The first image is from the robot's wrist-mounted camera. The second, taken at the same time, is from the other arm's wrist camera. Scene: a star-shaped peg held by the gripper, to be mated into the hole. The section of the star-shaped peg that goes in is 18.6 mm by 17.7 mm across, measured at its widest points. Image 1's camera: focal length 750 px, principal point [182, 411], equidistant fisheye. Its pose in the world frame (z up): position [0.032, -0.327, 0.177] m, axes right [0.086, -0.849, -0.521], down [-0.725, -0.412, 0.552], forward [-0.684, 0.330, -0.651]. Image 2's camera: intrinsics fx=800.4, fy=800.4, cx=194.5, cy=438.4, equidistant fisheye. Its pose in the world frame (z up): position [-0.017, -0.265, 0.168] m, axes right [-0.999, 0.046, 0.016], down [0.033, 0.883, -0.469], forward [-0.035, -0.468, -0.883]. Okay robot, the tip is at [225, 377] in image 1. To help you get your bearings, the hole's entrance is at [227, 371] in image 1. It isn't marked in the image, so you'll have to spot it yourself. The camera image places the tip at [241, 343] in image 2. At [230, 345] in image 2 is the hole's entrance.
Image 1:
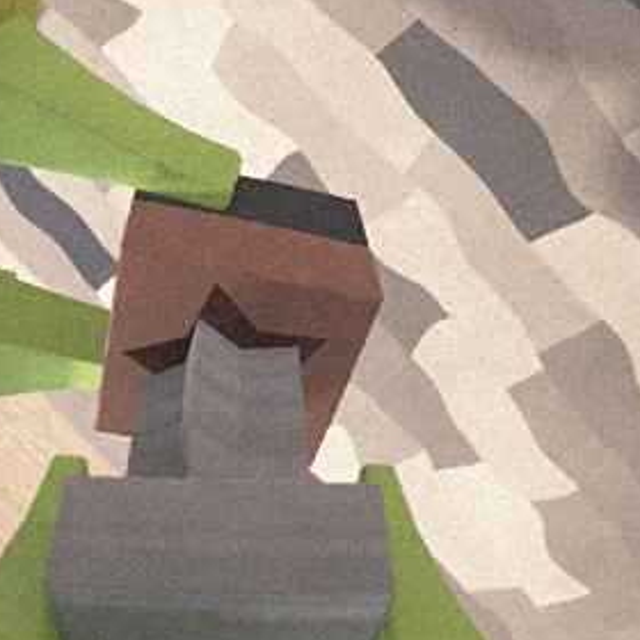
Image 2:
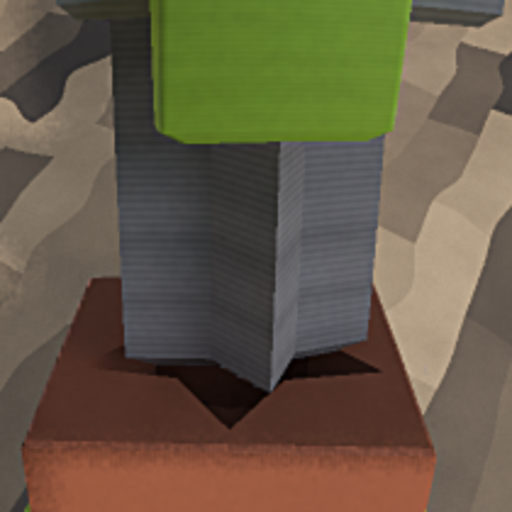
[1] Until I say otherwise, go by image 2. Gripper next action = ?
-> Twist the star-shaped peg 11° clockwise, as seen from its rear end. Then slide it straight in.
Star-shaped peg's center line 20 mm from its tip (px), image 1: [221, 512]
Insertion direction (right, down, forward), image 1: [0.06, -0.68, 0.73]
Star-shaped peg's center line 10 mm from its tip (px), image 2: [243, 223]
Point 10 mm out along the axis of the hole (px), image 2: [232, 225]
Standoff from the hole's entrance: 0 mm
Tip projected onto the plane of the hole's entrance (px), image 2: [241, 345]
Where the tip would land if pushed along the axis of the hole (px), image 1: [225, 376]
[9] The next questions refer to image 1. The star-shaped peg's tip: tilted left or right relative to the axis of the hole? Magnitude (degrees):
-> 0°
